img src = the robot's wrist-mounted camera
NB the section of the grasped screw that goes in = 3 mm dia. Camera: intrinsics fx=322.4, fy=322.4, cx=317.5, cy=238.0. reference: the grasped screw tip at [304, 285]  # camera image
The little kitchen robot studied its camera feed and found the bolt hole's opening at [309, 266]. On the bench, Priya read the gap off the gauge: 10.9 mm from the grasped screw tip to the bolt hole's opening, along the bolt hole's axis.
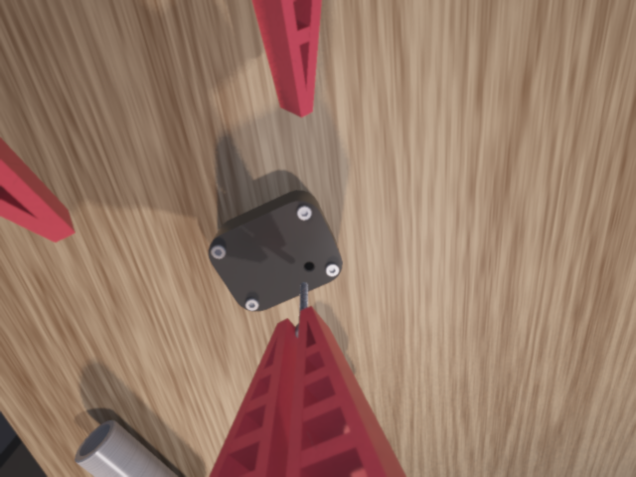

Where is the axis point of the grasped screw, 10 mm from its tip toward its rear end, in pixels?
[303, 302]

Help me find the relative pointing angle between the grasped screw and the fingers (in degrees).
0

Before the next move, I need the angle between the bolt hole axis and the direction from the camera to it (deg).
27

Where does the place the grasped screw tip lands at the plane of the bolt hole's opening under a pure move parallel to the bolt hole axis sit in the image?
[303, 271]

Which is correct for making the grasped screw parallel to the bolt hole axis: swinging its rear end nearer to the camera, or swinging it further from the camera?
nearer

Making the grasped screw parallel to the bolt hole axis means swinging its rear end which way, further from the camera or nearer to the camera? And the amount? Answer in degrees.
5° nearer

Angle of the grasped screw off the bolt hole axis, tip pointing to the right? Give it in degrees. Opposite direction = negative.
3

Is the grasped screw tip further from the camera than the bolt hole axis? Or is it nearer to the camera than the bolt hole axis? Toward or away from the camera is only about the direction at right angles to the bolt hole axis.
further

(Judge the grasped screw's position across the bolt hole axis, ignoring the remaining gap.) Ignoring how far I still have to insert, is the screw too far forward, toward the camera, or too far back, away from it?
It's too far back.

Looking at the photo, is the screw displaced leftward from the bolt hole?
Yes

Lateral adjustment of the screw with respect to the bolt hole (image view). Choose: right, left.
Right
